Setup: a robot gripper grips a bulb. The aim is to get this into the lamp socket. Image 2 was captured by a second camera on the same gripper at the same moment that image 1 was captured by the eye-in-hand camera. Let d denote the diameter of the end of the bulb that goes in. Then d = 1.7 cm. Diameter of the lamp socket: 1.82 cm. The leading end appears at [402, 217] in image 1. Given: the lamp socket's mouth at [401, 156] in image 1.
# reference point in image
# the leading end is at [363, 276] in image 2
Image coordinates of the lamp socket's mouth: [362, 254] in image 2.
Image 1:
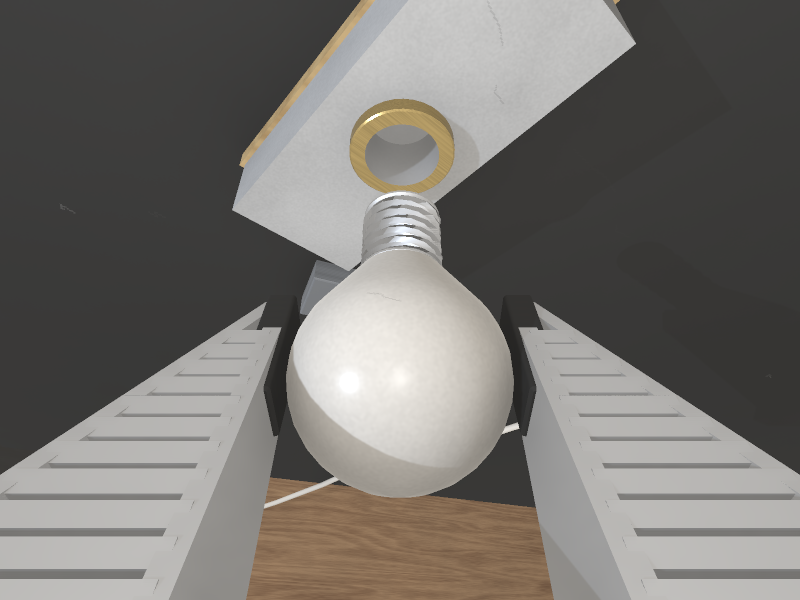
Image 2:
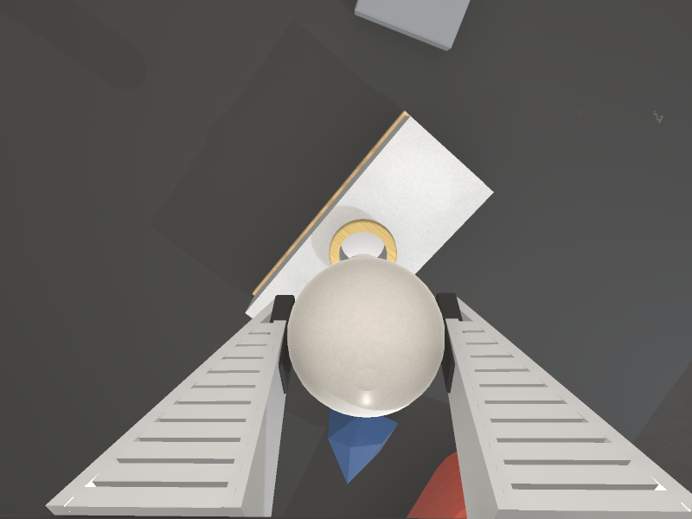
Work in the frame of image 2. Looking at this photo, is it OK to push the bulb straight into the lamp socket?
Yes. It's lined up and straight, so push it straight in.
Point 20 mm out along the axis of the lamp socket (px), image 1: [401, 214]
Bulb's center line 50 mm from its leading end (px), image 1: [399, 438]
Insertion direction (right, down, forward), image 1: [0.00, -0.81, 0.59]
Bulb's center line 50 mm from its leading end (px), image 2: [366, 358]
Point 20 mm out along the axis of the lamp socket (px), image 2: [363, 273]
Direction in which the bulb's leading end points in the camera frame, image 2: [0.02, -0.33, 0.94]
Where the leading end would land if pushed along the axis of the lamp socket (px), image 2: [362, 256]
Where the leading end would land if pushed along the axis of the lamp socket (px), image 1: [402, 155]
